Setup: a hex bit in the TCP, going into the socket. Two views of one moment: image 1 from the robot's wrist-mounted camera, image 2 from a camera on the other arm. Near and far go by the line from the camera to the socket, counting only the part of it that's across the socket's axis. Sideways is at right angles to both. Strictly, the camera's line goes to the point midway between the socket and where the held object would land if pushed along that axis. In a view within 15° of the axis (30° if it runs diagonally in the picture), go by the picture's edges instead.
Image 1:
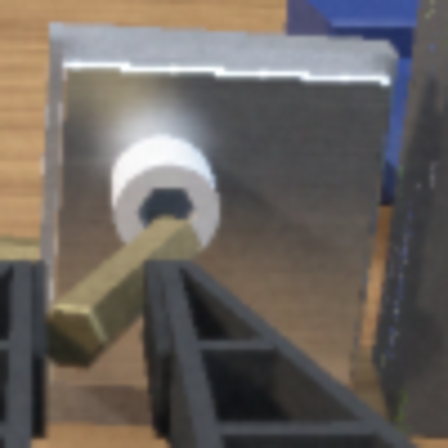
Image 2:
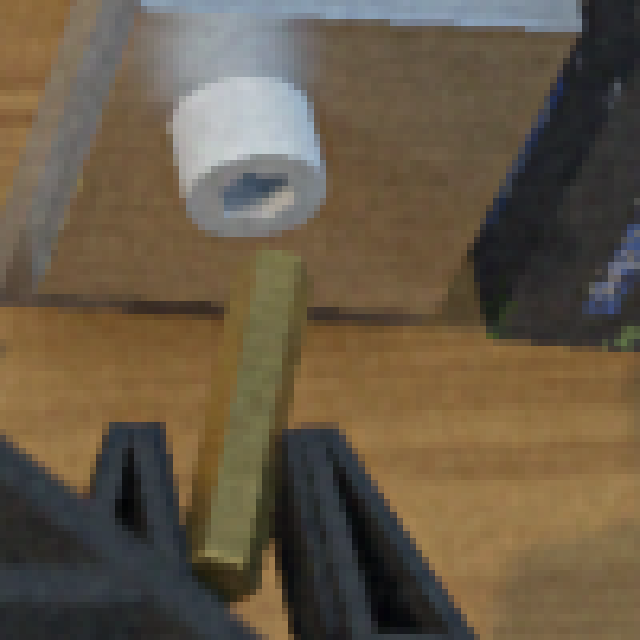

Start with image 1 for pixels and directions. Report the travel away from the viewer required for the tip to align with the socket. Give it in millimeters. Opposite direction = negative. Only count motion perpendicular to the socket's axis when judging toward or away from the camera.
-0.1
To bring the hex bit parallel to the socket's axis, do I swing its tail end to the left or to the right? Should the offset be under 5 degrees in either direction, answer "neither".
right
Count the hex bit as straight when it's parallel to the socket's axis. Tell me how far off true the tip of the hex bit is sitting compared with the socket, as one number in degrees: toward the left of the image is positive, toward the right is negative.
-16°
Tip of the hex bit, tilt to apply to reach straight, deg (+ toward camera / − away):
14°
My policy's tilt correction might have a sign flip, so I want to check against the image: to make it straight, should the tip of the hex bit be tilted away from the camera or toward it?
The tip should be tilted toward the camera.
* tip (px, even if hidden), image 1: (174, 242)
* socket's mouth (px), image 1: (167, 213)
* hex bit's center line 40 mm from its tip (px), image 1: (73, 335)
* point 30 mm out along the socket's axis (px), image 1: (187, 323)
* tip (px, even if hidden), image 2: (274, 272)
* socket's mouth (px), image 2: (256, 196)
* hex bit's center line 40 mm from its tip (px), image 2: (218, 574)
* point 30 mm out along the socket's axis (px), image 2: (313, 462)
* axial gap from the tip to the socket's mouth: 8.9 mm
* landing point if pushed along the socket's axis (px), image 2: (257, 196)
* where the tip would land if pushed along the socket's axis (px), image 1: (168, 213)
